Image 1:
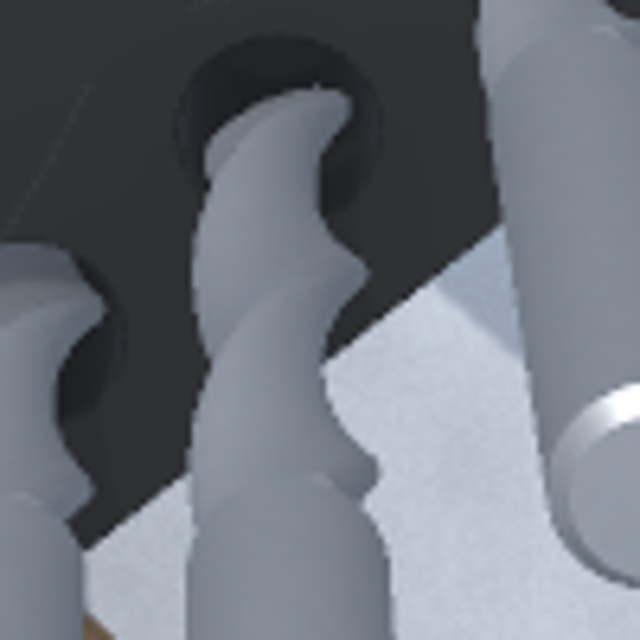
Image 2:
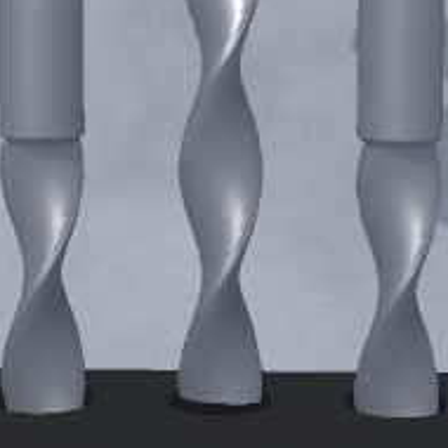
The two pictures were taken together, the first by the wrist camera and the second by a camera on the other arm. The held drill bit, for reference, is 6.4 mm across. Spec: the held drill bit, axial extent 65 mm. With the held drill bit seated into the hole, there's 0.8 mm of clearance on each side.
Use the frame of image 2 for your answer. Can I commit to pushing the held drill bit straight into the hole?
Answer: Yes. It's lined up and straight, so guide it straight in.
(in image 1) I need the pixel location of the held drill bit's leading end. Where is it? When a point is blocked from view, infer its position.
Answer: (276,133)
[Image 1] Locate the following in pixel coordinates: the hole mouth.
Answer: (279,132)
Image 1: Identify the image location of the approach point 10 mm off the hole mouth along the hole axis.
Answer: (282,233)
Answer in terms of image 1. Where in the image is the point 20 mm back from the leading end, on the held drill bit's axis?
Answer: (282,348)
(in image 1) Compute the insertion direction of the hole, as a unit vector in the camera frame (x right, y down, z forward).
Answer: [-0.01, -0.23, 0.97]
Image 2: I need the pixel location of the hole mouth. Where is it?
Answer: (219,399)
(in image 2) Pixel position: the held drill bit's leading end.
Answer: (220,398)
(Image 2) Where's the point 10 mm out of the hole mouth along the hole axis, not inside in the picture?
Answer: (219,269)
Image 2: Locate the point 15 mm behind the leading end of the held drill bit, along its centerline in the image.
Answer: (220,202)
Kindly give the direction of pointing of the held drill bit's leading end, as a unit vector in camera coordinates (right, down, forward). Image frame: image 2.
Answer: [0.00, 1.00, 0.09]
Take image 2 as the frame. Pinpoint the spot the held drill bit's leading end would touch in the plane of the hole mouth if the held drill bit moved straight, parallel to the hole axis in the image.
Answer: (220,400)
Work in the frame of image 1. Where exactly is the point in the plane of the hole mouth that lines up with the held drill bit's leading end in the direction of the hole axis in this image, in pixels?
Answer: (276,132)
